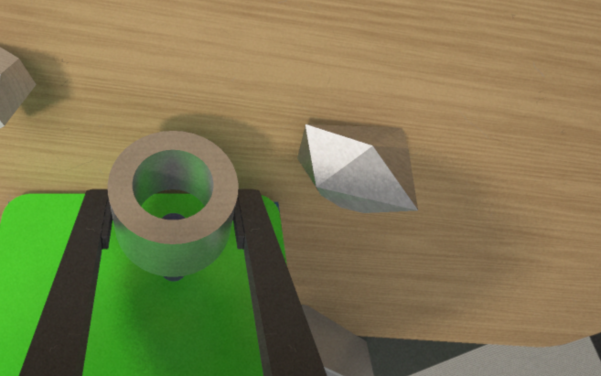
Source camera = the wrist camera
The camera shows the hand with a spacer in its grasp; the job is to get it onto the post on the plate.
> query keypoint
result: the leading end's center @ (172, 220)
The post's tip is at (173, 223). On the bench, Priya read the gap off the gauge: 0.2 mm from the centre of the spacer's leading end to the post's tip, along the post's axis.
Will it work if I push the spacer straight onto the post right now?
Yes. It's lined up and straight, so push it straight on.
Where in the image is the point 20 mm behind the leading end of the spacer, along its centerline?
(172, 185)
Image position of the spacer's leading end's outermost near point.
(172, 277)
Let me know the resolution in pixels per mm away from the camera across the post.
3.2
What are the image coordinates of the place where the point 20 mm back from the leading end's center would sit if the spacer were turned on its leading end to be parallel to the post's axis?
(172, 184)
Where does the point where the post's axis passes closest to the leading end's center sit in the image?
(173, 223)
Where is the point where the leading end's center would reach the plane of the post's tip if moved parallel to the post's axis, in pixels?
(172, 221)
